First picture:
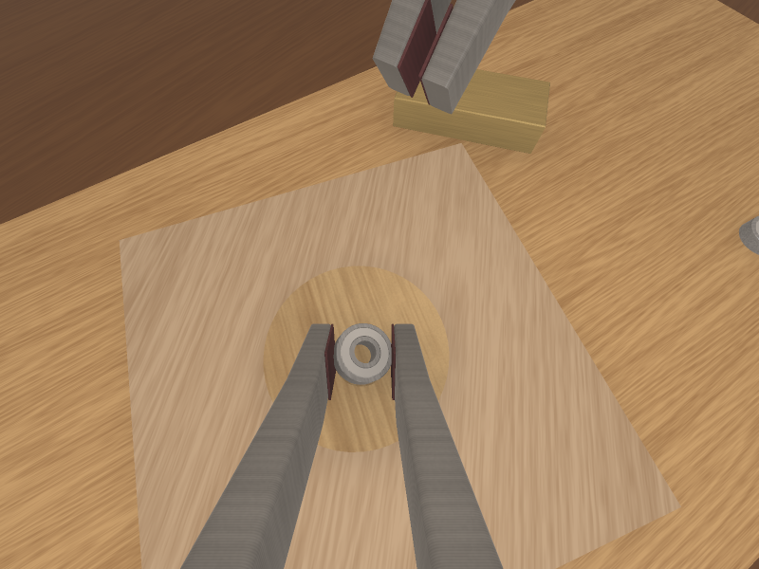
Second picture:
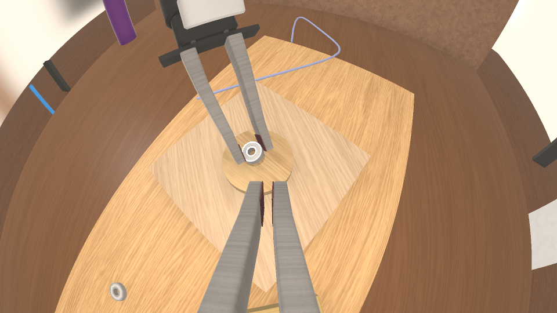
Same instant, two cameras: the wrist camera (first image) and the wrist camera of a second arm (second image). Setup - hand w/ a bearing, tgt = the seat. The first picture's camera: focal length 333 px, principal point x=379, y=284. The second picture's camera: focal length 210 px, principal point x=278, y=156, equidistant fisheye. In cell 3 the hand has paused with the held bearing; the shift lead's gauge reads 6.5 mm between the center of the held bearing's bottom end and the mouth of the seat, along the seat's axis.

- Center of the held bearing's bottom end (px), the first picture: x=360, y=355
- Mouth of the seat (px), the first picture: x=361, y=358
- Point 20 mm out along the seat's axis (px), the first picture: x=358, y=348
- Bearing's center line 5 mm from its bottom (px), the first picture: x=363, y=352
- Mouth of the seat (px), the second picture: x=254, y=156
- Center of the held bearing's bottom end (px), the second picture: x=253, y=153
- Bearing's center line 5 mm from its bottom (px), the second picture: x=252, y=152
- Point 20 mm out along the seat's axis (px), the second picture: x=252, y=147
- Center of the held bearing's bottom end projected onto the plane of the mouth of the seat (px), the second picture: x=254, y=156
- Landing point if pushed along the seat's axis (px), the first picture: x=361, y=358
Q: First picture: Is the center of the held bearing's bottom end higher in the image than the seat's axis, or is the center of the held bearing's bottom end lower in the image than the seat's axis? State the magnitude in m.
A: Lower, 0.0001 m
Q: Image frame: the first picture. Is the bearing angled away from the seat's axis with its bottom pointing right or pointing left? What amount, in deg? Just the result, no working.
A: Left, 18°
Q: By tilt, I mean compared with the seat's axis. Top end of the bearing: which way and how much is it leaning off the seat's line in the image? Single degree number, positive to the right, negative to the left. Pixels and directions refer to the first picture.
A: 18°
